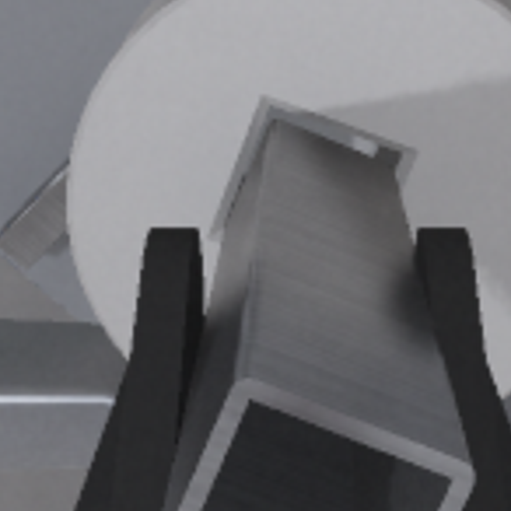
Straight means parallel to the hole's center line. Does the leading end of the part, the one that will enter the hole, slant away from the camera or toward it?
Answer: away
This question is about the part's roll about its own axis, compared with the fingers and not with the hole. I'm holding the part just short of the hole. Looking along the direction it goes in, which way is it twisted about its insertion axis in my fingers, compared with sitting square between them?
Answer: Clockwise
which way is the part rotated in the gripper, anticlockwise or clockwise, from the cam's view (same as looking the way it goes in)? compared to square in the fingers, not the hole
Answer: clockwise
